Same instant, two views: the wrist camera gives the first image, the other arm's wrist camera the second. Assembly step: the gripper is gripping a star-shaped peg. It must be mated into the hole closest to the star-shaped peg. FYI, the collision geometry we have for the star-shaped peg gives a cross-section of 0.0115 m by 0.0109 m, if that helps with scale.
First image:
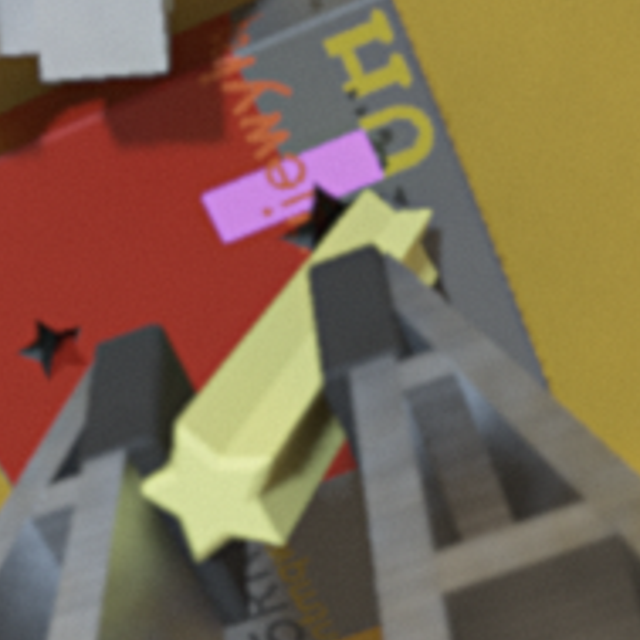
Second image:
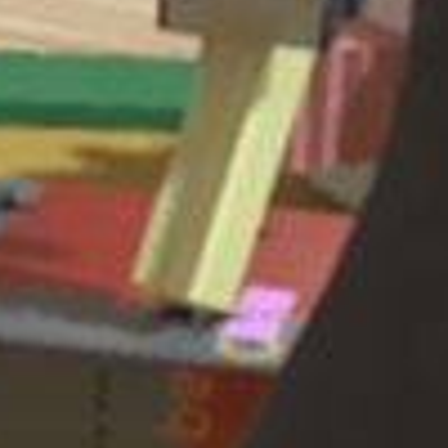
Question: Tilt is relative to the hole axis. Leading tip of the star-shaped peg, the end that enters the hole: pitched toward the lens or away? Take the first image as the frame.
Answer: Away

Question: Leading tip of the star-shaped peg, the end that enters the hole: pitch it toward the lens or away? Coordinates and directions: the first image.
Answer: Toward the lens

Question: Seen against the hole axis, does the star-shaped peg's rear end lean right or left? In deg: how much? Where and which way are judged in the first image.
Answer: 19 degrees left
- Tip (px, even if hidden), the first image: [390, 239]
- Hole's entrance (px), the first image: [338, 233]
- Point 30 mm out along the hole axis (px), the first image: [366, 384]
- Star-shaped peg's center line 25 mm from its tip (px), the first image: [322, 337]
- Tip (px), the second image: [176, 299]
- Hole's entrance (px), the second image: [196, 312]
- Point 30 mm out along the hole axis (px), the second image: [209, 49]
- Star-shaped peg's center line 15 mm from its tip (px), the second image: [218, 170]
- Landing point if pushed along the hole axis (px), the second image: [175, 324]
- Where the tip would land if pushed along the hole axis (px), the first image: [386, 227]

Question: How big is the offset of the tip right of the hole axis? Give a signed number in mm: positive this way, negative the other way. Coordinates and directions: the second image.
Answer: -2

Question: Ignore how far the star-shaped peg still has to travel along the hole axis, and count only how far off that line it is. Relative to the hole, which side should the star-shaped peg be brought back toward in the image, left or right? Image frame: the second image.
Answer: Right
